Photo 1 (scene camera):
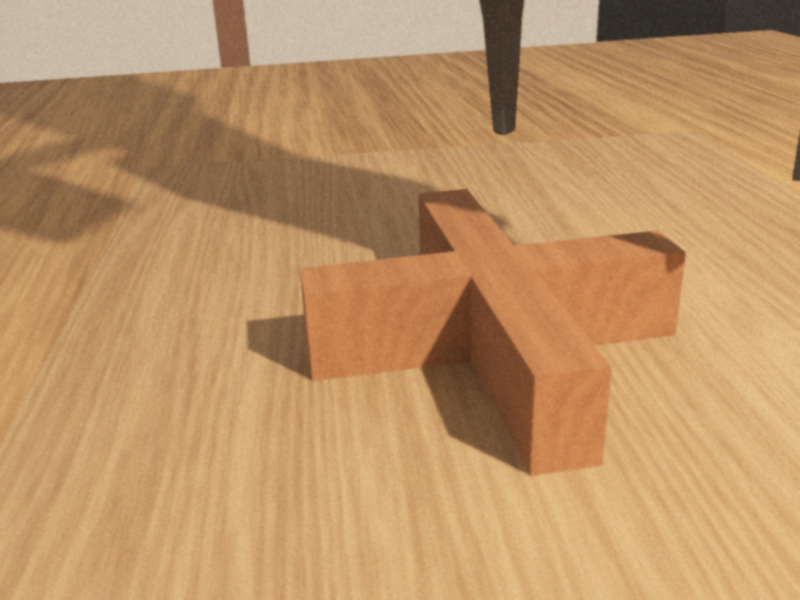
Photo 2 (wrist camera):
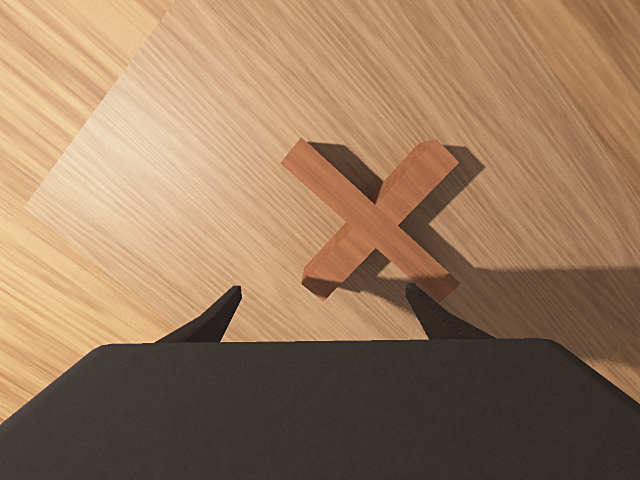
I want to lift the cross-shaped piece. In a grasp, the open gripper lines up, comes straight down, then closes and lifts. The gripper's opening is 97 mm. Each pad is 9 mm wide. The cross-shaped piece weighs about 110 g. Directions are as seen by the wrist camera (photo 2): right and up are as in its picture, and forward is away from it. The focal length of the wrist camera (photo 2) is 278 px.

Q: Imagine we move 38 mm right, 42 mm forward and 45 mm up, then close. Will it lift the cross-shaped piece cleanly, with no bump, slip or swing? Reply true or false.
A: true
